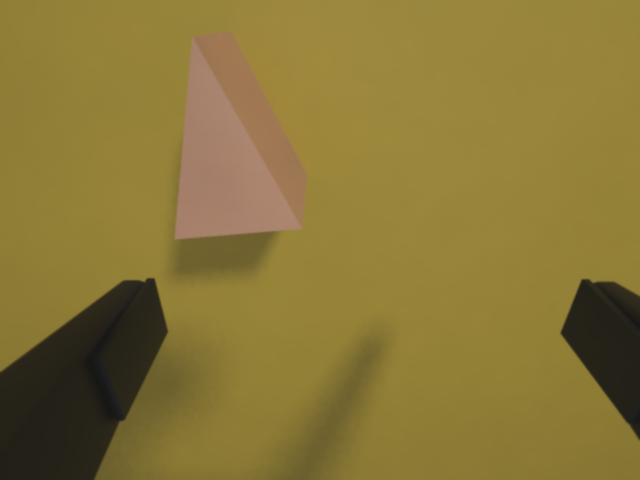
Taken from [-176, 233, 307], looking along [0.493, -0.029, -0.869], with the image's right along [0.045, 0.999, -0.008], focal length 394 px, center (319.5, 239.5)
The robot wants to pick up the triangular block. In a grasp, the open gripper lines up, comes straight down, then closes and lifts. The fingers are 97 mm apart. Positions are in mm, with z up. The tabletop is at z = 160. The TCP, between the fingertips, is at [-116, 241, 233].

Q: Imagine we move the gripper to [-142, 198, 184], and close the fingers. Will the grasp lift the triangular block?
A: Yes
